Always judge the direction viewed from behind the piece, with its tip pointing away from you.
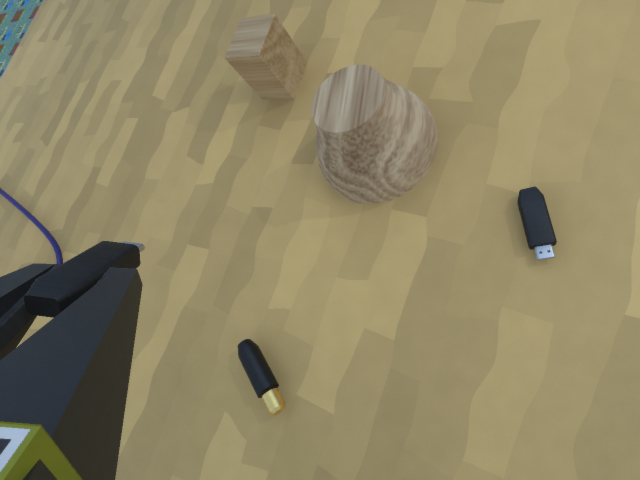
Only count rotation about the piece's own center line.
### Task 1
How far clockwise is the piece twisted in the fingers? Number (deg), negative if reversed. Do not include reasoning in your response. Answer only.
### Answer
5
